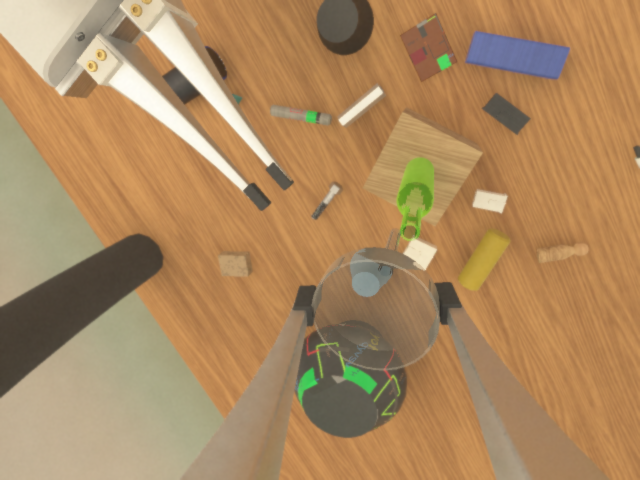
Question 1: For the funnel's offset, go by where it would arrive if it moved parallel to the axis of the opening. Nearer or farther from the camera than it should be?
nearer

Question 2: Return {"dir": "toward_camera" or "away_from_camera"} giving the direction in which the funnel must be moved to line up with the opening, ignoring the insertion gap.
{"dir": "away_from_camera"}

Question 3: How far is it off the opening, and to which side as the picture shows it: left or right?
6.9 mm to the left
